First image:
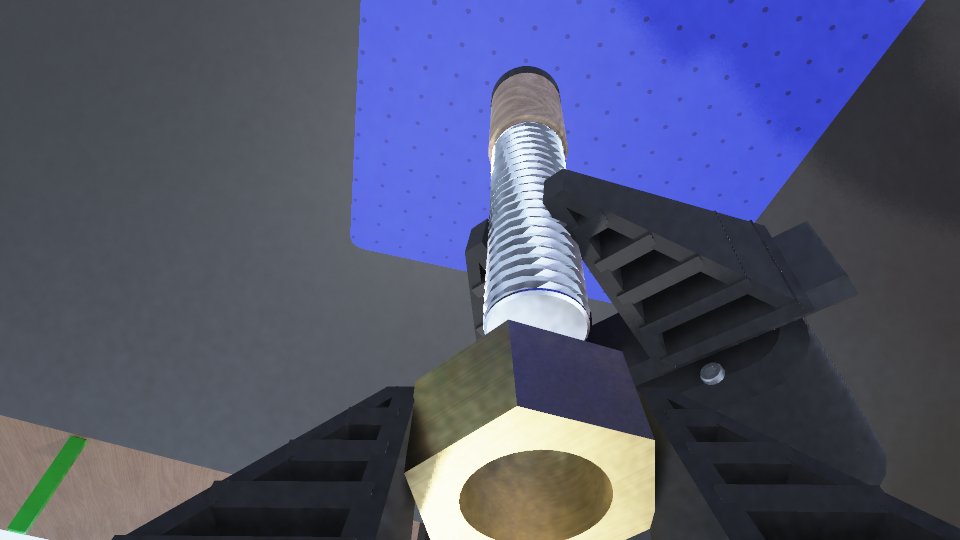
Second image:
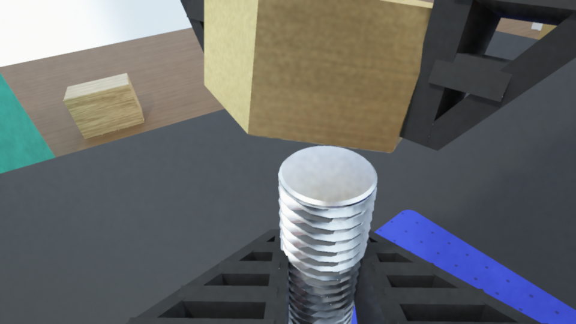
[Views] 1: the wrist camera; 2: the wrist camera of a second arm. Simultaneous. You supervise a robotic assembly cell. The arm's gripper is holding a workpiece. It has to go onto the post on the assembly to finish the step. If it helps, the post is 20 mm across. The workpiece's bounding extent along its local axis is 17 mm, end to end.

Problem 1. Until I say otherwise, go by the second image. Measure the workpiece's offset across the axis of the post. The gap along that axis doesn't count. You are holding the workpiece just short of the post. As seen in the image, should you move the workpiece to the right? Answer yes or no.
Yes

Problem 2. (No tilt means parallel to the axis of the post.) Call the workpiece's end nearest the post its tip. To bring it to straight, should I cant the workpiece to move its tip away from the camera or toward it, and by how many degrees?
Tip away from the camera, 5°

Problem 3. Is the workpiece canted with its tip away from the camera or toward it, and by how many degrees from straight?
Tip toward the camera, 5°

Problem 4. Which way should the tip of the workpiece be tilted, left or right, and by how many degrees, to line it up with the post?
Right, 8 degrees

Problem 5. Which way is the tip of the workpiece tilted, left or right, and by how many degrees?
Left, 8 degrees
